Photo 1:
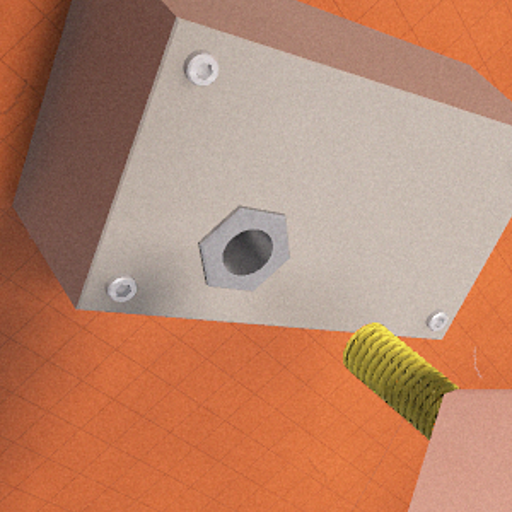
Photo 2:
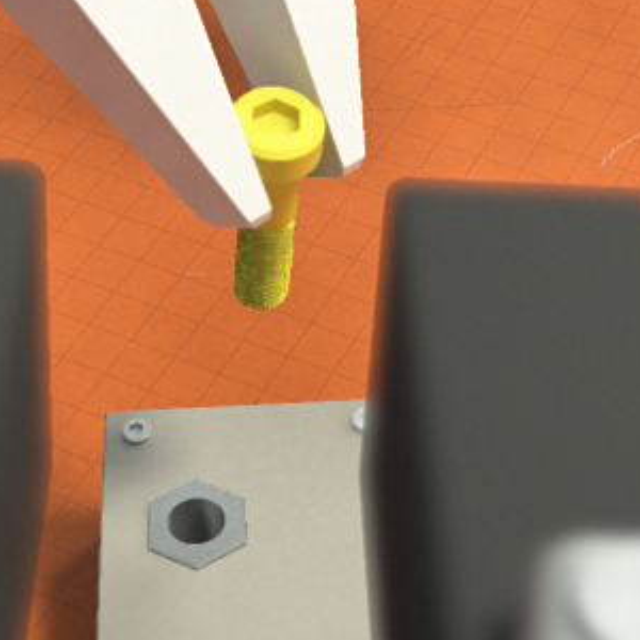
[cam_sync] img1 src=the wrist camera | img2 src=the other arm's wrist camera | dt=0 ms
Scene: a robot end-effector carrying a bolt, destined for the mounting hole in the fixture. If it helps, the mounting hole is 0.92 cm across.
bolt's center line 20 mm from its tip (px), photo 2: (268, 201)
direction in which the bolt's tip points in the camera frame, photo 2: [-0.10, 0.54, 0.84]
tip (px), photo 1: (363, 346)
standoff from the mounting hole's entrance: 42.4 mm
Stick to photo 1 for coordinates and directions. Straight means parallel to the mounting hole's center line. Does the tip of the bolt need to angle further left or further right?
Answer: Further right
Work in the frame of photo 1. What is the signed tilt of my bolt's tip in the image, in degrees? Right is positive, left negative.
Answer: -9°
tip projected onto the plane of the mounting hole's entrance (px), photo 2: (272, 473)
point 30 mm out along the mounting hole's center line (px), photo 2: (181, 396)
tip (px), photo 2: (260, 289)
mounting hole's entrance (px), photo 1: (248, 252)
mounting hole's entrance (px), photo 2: (196, 521)
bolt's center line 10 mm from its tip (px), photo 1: (411, 386)
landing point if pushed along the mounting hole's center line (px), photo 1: (228, 179)
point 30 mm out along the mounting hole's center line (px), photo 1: (334, 363)
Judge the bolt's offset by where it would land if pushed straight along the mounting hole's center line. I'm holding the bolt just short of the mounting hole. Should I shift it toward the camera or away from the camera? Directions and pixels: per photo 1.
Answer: I should shift it away from the camera.
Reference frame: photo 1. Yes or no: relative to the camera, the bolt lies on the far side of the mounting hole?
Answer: No
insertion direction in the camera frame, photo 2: [0.00, 0.64, 0.77]
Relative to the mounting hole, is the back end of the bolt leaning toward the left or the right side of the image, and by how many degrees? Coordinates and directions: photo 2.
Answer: Toward the right side, 5 degrees
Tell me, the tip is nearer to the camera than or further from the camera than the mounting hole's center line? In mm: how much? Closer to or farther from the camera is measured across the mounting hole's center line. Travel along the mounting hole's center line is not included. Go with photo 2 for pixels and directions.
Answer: 8.1 mm further
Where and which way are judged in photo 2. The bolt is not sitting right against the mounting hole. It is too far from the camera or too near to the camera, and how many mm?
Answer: Too far from the camera, by 8.1 mm.
